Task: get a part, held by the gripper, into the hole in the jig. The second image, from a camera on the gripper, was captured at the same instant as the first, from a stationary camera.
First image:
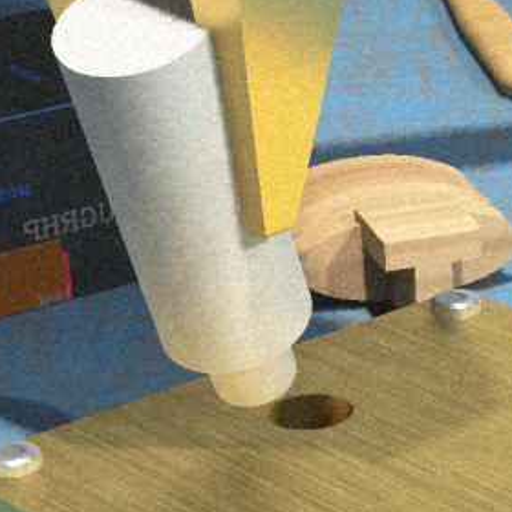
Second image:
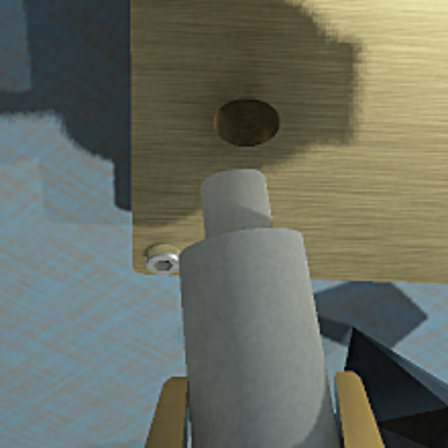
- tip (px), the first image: (256, 378)
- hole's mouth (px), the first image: (309, 411)
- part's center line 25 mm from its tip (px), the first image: (200, 213)
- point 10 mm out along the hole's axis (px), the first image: (304, 331)
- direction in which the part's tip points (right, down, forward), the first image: [0.19, 0.70, 0.69]
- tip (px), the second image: (232, 180)
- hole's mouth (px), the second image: (246, 123)
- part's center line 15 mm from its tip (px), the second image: (246, 293)
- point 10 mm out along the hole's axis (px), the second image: (247, 178)
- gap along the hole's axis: 6 mm
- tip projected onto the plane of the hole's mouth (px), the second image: (233, 150)
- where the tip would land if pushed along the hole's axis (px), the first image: (259, 422)
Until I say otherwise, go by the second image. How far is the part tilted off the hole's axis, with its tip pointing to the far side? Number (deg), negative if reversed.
-21
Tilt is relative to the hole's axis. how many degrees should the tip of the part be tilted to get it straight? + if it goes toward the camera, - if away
-21°
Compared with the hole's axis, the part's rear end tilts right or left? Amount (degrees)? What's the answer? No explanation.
8° right
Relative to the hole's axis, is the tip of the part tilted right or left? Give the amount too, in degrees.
8° left
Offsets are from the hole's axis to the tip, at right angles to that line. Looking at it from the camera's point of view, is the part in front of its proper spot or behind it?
behind
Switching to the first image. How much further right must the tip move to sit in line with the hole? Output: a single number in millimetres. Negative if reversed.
6
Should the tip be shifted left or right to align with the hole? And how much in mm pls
6 mm right
